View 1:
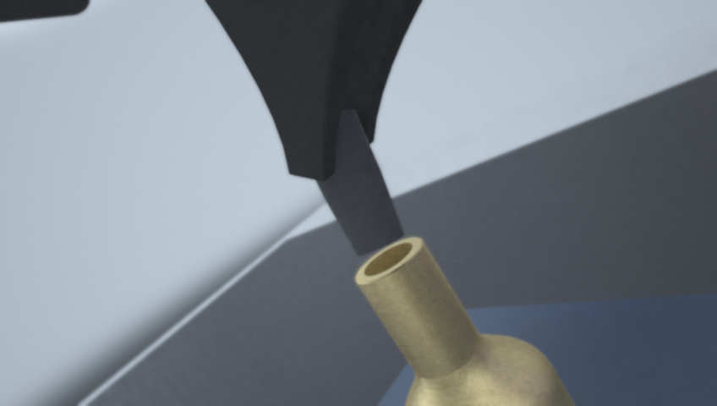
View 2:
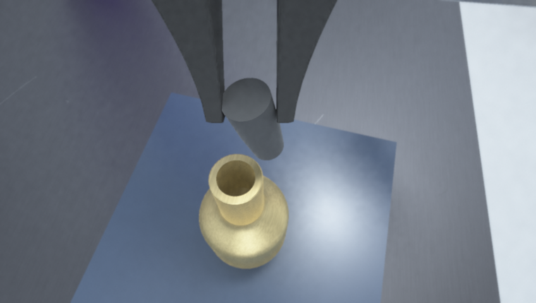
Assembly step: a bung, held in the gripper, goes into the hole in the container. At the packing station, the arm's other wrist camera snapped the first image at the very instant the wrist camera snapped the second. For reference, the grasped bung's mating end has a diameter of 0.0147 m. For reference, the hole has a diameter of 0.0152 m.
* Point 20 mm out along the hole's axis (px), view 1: [348, 196]
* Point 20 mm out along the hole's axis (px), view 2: [230, 155]
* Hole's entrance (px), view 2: [235, 177]
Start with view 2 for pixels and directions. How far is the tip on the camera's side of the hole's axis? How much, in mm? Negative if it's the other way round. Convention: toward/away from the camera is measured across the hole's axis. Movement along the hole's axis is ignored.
-8.0
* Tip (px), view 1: [380, 245]
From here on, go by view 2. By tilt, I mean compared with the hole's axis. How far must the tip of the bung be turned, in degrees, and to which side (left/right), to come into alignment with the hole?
12 degrees, left
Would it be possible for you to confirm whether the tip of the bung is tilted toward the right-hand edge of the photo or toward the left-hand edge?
It is tilted toward the right-hand edge.
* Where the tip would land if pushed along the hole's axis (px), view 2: [267, 155]
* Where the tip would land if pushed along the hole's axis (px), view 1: [400, 275]
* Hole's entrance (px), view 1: [388, 258]
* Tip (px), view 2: [267, 145]
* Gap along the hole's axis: 8.7 mm
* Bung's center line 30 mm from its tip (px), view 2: [246, 100]
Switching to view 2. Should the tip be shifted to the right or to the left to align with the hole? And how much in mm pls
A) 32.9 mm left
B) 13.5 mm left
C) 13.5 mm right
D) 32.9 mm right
B
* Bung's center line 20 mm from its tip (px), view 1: [344, 167]
